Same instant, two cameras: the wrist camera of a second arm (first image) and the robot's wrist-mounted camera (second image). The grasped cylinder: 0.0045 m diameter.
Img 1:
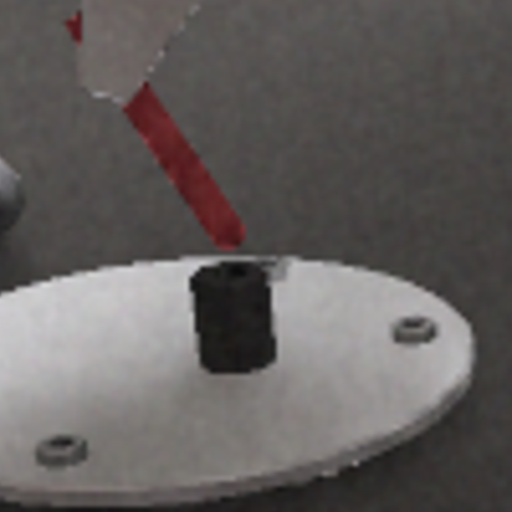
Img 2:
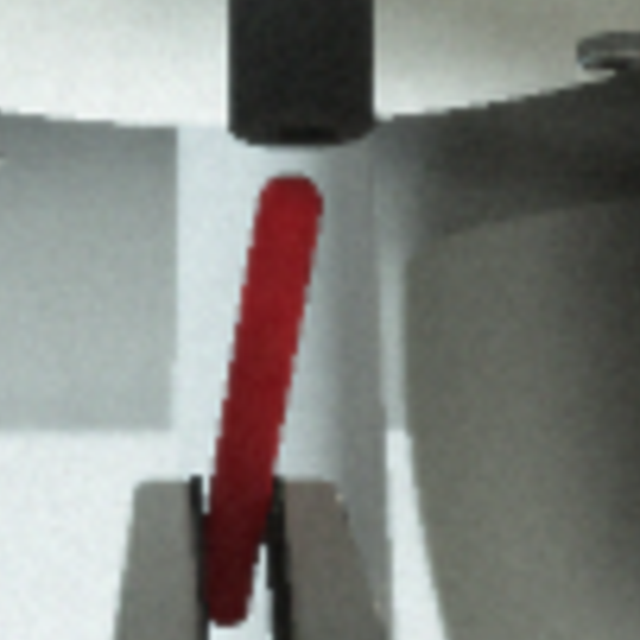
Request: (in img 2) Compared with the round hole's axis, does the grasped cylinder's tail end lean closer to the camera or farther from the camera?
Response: farther
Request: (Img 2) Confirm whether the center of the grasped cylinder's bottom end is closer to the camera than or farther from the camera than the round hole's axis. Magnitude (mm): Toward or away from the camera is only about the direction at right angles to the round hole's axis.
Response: closer, 1.5 mm
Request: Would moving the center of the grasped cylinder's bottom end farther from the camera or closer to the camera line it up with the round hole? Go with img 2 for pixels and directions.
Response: farther
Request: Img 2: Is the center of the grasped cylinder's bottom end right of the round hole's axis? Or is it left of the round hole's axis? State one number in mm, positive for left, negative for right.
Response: 0.5
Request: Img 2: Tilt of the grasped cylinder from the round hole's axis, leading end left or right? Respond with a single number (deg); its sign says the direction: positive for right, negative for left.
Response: 10.7
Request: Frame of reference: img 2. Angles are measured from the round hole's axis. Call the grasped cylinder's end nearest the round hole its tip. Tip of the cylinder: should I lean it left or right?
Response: Left.
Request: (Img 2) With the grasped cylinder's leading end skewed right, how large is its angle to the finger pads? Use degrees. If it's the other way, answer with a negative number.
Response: 6.8
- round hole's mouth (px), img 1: (228, 273)
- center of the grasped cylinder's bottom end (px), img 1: (237, 247)
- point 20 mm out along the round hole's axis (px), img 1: (210, 118)
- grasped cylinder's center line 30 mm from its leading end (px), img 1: (97, 40)
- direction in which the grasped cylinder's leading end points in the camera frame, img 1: [0.51, 0.80, 0.32]
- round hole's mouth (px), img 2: (302, 134)
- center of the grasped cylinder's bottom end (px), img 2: (295, 175)
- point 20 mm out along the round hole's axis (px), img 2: (308, 428)
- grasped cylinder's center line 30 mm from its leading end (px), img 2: (226, 564)
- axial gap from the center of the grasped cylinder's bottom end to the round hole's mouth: 3.1 mm
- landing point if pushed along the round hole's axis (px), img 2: (294, 129)
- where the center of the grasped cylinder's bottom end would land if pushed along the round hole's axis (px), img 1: (240, 270)
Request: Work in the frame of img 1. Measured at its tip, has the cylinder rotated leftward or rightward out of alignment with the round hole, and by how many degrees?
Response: Rightward, 27.7°
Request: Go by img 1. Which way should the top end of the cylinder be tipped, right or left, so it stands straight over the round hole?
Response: It should be tipped right.
